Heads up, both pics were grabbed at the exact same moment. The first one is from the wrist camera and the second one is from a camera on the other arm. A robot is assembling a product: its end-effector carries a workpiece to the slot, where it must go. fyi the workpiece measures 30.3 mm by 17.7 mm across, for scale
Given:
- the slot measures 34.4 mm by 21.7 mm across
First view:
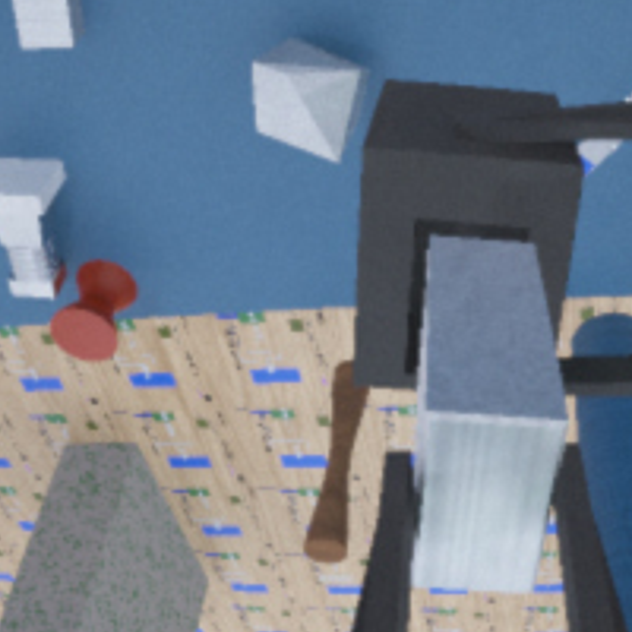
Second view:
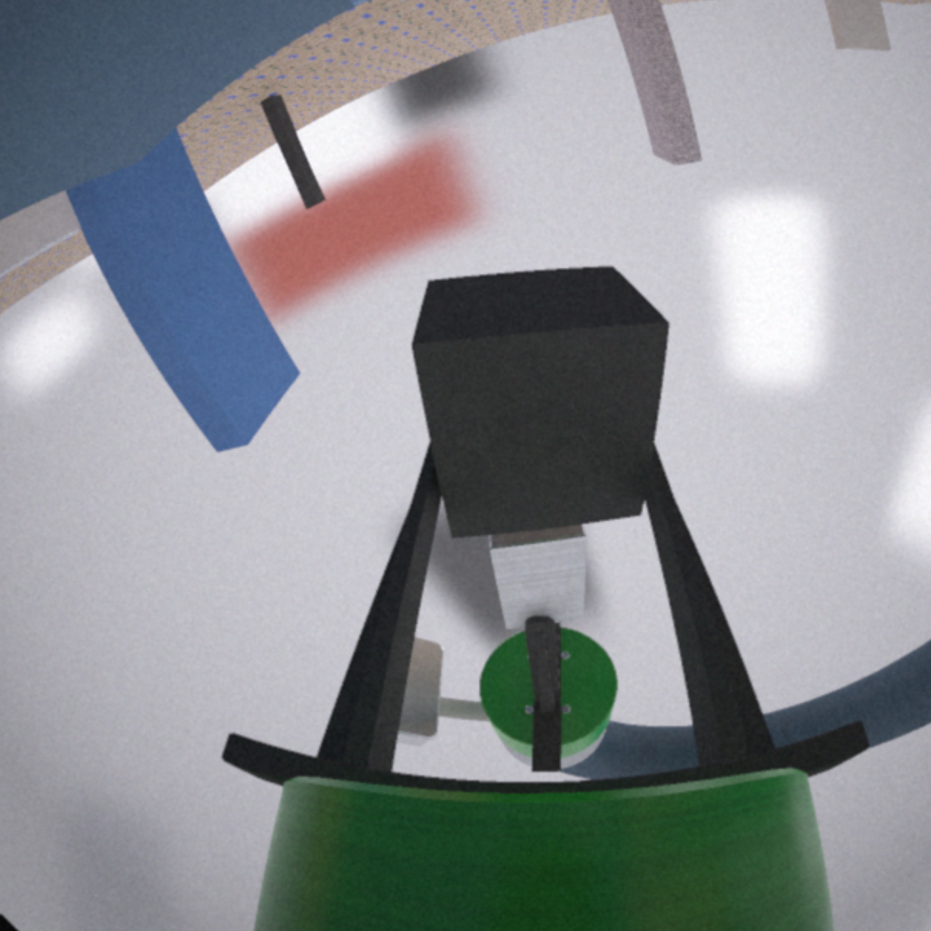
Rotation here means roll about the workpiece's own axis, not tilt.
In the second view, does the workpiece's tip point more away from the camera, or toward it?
Toward
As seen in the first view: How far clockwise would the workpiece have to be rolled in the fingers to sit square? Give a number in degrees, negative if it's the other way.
-8
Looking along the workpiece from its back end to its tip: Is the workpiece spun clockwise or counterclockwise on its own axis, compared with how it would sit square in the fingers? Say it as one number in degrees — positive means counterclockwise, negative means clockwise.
-8
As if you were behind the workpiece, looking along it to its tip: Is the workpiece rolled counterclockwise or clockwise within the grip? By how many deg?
Clockwise, 8 degrees
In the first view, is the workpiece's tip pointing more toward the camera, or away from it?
Away
